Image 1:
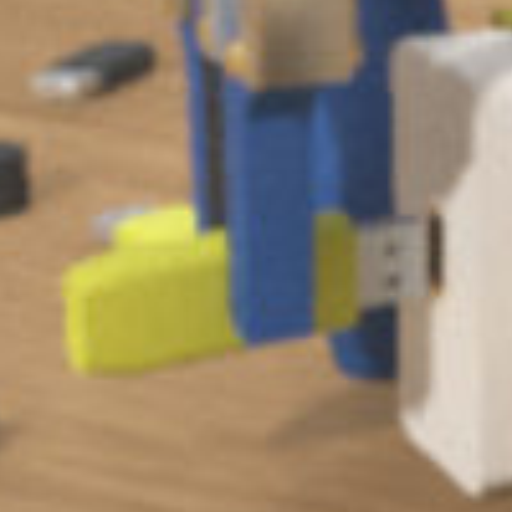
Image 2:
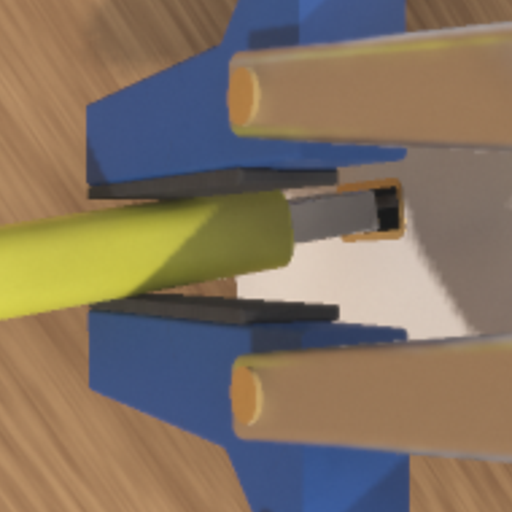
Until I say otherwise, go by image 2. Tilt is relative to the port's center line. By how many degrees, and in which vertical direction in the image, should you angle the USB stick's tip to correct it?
5° down
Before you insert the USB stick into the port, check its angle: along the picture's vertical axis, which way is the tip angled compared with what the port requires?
Up
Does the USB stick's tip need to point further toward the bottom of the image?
Yes
